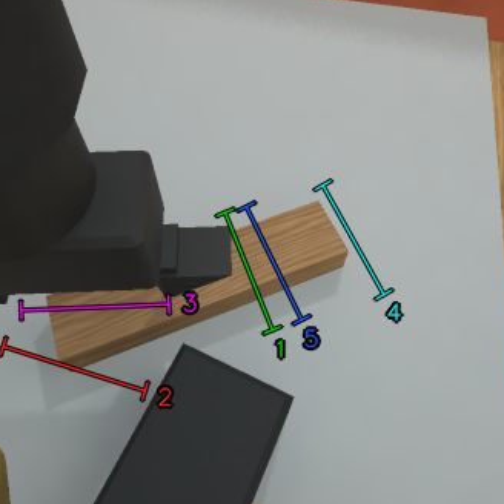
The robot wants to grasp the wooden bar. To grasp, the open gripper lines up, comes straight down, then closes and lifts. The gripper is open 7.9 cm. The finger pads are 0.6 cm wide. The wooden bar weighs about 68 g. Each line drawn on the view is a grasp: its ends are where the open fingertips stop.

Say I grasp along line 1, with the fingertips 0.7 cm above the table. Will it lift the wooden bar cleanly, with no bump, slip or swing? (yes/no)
yes
